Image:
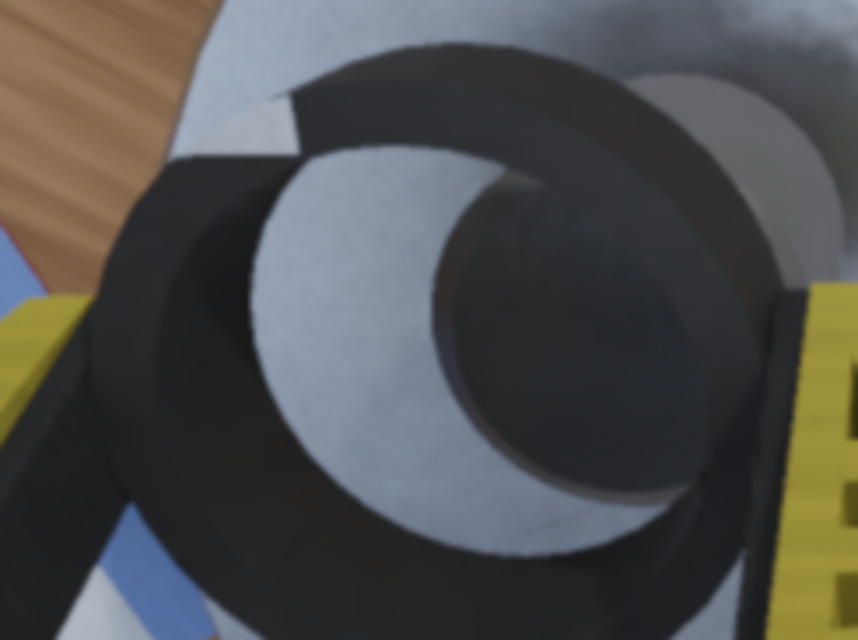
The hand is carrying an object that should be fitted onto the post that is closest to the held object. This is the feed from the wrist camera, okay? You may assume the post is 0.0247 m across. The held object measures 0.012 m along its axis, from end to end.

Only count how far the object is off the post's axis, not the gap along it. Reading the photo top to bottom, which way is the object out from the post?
Toward the top
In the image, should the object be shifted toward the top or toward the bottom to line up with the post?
Toward the bottom
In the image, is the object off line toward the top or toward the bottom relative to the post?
Toward the top
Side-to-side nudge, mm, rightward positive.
6.1 mm
